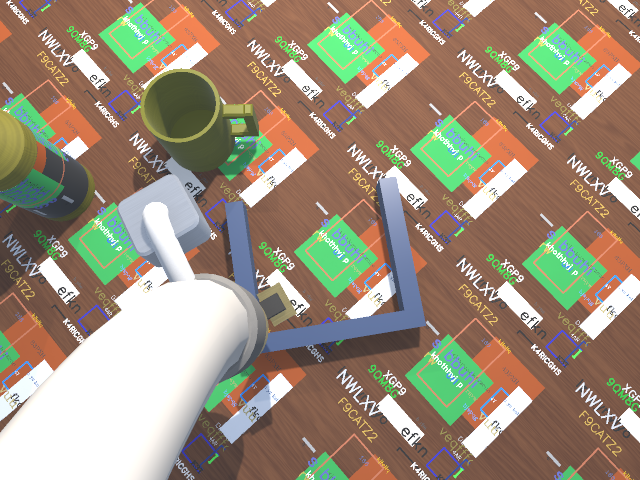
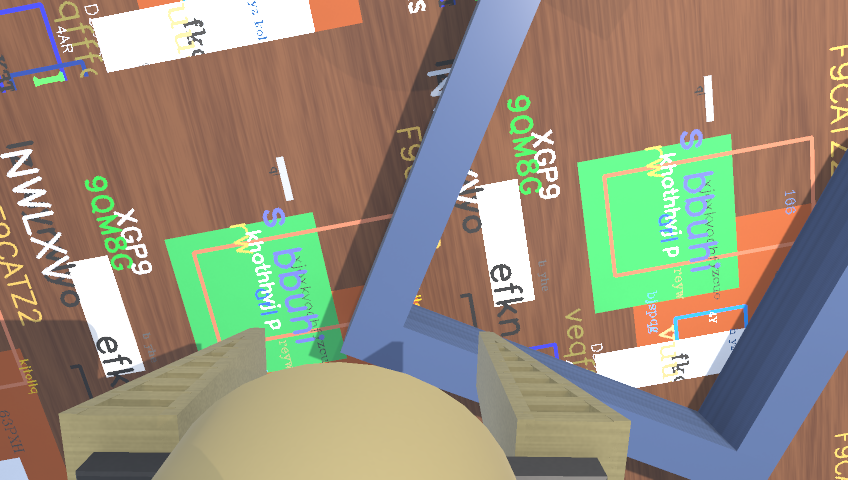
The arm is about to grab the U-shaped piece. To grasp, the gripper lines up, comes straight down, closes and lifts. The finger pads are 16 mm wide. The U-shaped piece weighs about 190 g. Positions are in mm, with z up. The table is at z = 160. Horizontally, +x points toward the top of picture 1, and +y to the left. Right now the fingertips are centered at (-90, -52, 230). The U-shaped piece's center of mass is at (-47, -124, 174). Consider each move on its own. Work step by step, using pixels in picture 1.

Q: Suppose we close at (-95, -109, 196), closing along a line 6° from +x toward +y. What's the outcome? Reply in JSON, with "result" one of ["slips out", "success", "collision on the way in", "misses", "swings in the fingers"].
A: Open fingertips: (307, 304) and (313, 367)
Their height above the table: 36 mm
Way in: clear.
Between the pads: nothing. They close 8 mm short of it.
Answer: {"result": "misses"}

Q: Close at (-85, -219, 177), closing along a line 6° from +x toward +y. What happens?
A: Open fingertips: (422, 294) and (431, 355)
Their height above the table: 17 mm
Way in: a finger hits the U-shaped piece at (416, 290).
Answer: A finger hits the U-shaped piece on the way in.
